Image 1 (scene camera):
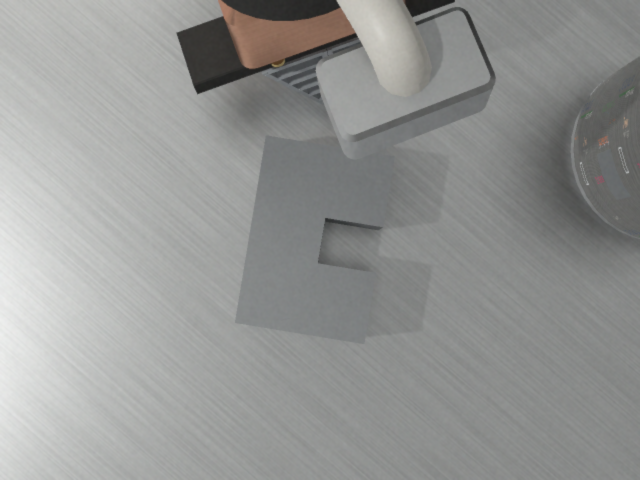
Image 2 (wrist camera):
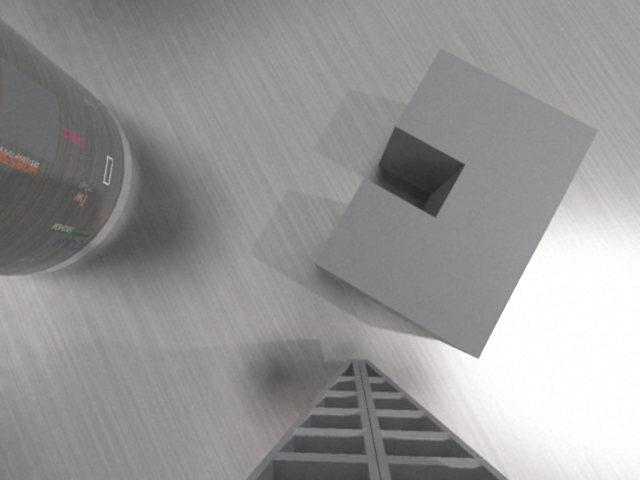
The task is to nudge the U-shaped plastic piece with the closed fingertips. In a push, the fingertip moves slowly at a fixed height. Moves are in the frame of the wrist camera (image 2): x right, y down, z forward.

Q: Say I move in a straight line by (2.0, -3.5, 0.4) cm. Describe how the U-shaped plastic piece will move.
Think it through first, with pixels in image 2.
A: The push goes from (357, 368) to (421, 250).
In image 2, it goes mostly up.
The center of mass is at (444, 211).
The push's line passes through the center of mass.
Pushing up, through the center of mass, slides it with almost no turn.
Answer: It slides along with almost no turn.

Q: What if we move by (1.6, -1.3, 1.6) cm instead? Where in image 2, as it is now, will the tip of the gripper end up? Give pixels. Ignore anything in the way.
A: (399, 313)
